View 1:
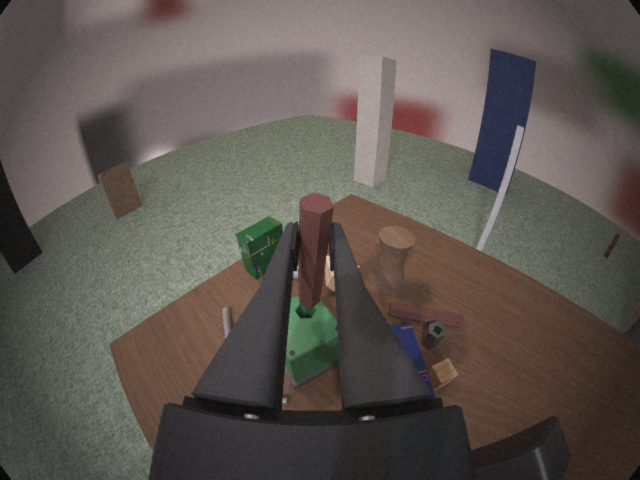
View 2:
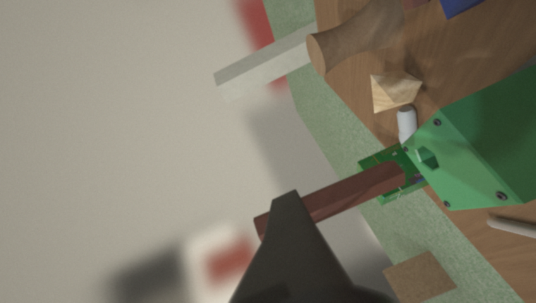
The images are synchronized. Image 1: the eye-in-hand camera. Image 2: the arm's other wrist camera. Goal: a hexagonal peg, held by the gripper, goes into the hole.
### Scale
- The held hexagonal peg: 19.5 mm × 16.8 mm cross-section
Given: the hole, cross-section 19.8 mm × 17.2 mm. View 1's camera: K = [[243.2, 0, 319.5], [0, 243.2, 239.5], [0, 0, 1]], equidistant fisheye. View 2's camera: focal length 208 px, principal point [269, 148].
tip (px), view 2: [395, 172]

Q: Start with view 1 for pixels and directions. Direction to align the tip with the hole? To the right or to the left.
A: left

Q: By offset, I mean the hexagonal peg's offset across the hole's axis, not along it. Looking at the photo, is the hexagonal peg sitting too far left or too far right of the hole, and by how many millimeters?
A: Too far right, 3.4 mm
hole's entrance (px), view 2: [426, 158]
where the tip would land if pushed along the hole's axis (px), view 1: [309, 316]

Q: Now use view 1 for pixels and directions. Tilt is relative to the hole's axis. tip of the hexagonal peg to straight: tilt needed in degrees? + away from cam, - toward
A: -8°

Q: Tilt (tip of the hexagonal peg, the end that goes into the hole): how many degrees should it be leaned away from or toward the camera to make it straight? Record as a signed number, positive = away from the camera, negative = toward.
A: -8°

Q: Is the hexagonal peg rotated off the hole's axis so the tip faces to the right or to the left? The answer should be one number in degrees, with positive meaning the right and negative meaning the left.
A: -4

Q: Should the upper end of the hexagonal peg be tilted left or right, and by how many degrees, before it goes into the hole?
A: Left, 4 degrees
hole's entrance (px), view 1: [305, 310]

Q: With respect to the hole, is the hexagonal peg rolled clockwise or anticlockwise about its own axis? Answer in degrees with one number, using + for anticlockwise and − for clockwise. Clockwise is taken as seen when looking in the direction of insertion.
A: -18

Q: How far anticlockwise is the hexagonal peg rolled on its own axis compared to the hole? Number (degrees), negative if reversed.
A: -18
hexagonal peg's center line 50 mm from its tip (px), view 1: [311, 261]

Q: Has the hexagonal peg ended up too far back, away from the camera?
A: No

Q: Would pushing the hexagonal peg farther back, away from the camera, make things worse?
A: No
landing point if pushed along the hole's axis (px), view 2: [432, 155]
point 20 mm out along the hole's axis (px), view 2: [399, 170]
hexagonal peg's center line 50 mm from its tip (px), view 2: [328, 201]
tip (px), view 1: [308, 298]

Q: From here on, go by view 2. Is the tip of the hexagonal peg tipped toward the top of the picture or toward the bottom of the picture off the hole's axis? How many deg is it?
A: down, 1°
